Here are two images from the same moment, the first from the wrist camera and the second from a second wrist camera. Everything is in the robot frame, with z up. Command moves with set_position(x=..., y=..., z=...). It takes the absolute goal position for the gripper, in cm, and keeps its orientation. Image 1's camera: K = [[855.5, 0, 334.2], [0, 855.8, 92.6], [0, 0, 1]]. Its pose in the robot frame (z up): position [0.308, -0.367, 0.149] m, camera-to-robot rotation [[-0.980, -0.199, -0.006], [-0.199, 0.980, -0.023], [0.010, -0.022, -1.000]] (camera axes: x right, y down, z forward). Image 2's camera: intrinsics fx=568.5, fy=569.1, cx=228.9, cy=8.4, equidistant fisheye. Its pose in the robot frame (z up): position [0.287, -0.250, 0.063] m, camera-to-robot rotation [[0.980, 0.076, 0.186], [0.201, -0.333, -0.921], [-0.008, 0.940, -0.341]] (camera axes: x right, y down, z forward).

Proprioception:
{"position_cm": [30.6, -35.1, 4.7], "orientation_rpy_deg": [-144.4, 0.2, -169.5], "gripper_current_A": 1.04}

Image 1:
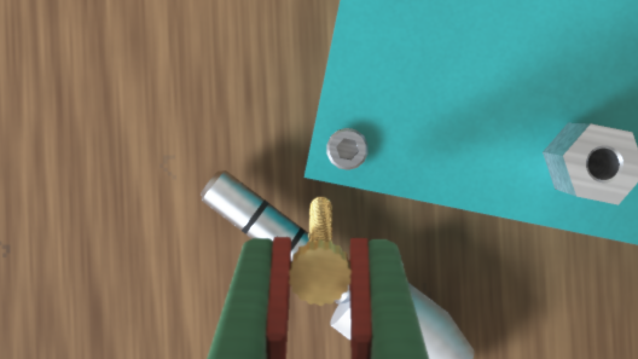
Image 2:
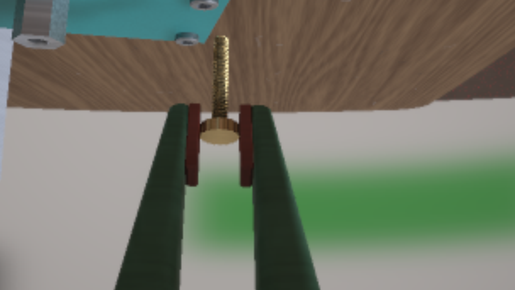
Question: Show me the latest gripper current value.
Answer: 1.04 A

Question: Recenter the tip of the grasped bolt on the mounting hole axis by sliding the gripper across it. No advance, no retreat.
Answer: set_position(x=26.9, y=-36.4, z=4.7)

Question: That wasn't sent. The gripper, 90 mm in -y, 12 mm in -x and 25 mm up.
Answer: set_position(x=29.4, y=-44.1, z=7.2)
